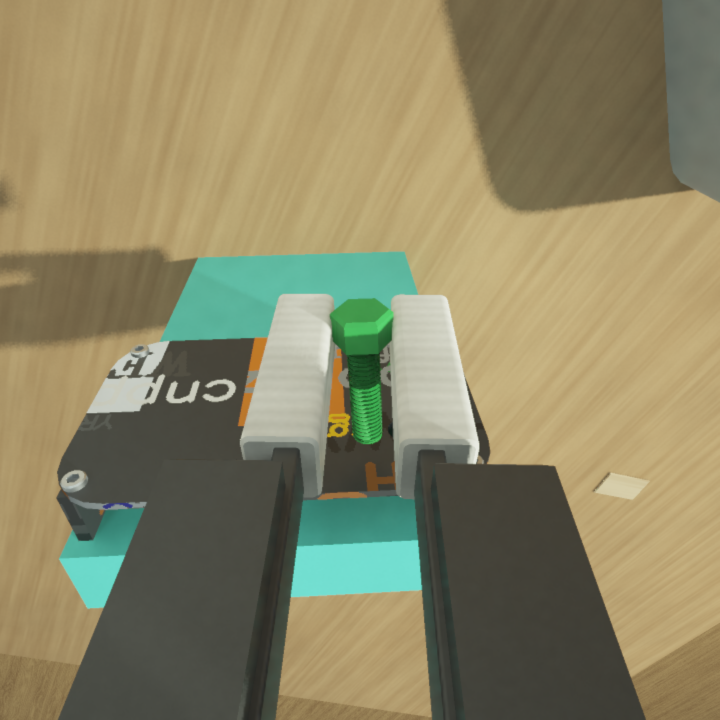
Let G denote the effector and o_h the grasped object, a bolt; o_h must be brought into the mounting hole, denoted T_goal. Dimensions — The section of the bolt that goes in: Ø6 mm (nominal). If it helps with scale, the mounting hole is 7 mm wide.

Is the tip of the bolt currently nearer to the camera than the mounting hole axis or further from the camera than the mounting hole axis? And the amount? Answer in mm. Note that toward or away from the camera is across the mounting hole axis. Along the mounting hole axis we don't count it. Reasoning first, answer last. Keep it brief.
Tip at (367, 434), mounting hole at (403, 429)
Gap along the axis ≈ 6.7 mm
Pushed straight in, it lands at (367, 458)
Its miss has a component of 30.4 px nearer to the camera
Scale that way ≈ 3.34 px/mm
Offset = 30.4 / 3.34 = 9.1 mm
Answer: nearer, 9.1 mm
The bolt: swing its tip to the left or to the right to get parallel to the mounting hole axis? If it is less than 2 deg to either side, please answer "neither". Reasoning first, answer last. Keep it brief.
Tip at (367, 434)
20 mm back along its center line: (363, 350)
If it were straight, that would be at (368, 351)
The difference has a component of 5.2 px to the left
At about 5.68 px/mm, that's 5.2 / 5.68 = 0.9 mm
Its back end leans asin(0.9 / 20) = 3° that way, so its tip points to the right
Answer: left
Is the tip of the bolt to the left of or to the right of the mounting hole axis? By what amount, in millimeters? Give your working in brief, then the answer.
Tip at (367, 434), mounting hole at (403, 429)
Gap along the axis ≈ 6.7 mm
Pushed straight in, it lands at (367, 458)
Its miss has a component of 35.2 px to the left
Scale that way ≈ 4.71 px/mm
Offset = 35.2 / 4.71 = 7.5 mm
Answer: left, 7.5 mm
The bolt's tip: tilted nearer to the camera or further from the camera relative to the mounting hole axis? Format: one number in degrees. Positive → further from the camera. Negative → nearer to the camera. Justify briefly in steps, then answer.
Tip at (367, 434)
20 mm back along its center line: (363, 350)
If it were straight, that would be at (368, 351)
The difference has a component of 0.8 px further from the camera
At about 3.23 px/mm, that's 0.8 / 3.23 = 0.2 mm
Its back end leans asin(0.2 / 20) = 1° that way, so its tip points nearer to the camera
Answer: -1
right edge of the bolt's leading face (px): (382, 434)
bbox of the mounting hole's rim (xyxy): [387, 419, 419, 441]
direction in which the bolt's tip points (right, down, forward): [0.05, 0.82, 0.57]
